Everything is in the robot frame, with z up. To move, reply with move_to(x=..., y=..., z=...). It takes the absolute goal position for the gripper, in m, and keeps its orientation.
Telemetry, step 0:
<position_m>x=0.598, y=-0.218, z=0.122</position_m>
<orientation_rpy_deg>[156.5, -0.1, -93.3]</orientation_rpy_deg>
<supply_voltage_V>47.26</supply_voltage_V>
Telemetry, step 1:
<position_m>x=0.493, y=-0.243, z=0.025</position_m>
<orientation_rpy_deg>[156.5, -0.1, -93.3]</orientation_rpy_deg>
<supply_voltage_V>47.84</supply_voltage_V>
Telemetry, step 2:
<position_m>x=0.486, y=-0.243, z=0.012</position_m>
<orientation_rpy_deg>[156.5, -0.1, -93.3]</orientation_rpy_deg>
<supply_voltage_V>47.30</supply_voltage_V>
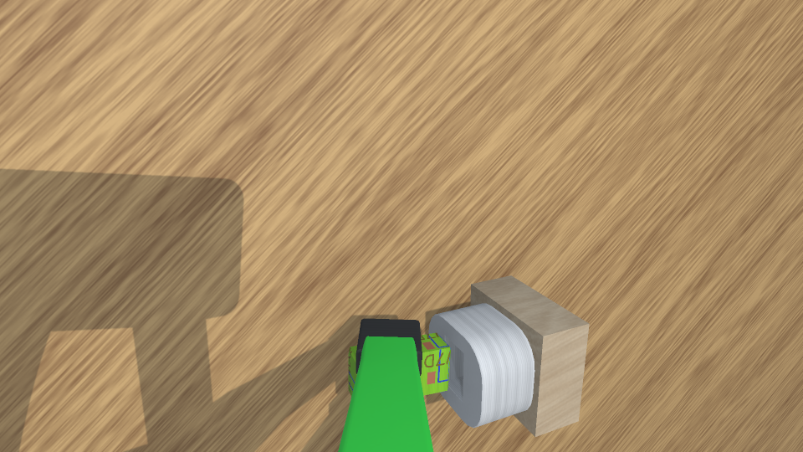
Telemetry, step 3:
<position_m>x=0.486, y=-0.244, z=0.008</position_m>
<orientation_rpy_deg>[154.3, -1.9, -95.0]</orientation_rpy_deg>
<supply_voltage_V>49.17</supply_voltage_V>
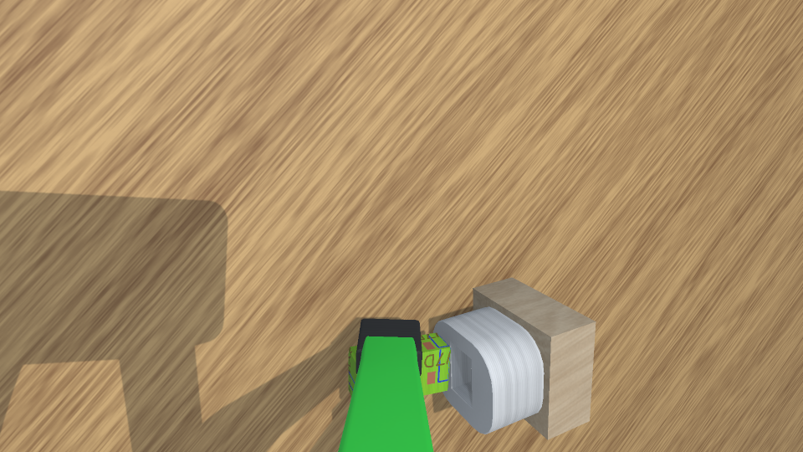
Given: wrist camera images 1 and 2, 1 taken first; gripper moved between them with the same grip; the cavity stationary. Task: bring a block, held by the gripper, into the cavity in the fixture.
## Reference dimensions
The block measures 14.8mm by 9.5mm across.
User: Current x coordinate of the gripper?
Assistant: 0.486 m

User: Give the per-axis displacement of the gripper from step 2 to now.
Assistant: x=0.000, y=-0.001, z=-0.004

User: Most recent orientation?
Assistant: [154.3, -1.9, -95.0]

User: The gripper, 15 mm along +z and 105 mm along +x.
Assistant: move_to(x=0.591, y=-0.244, z=0.023)
